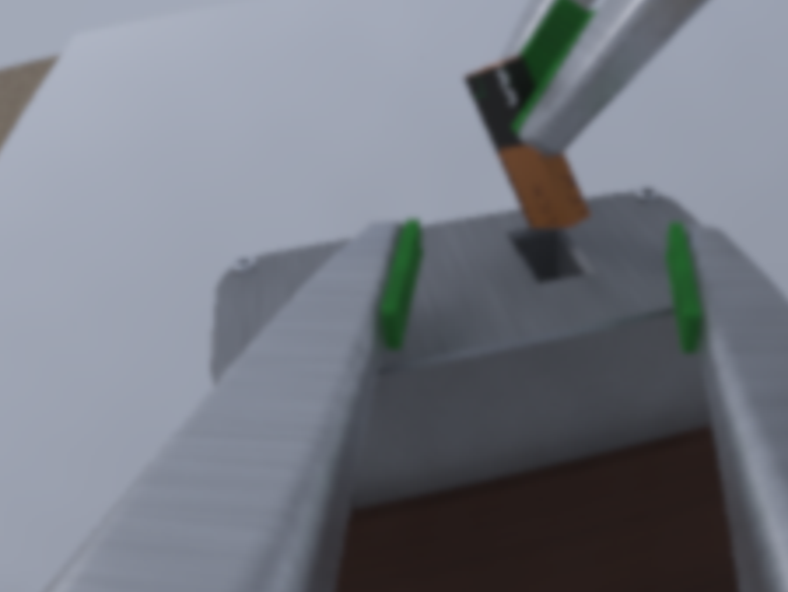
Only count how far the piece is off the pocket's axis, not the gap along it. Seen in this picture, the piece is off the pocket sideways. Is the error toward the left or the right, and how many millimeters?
Toward the right, 2.3 mm

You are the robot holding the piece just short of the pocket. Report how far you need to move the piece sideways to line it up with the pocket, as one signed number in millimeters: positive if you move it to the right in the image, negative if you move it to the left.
-2.3 mm

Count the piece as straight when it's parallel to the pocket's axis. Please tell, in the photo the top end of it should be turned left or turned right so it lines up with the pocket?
right

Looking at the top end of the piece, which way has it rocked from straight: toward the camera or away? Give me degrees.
Away from the camera, 12°

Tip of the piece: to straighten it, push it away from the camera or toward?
Away

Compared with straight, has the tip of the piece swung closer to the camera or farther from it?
closer

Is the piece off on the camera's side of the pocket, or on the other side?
the other side

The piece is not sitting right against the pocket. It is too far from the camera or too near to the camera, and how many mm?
Too far from the camera, by 5.1 mm.

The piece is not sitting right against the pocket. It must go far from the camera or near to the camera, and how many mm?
Near to the camera, by 5.1 mm.
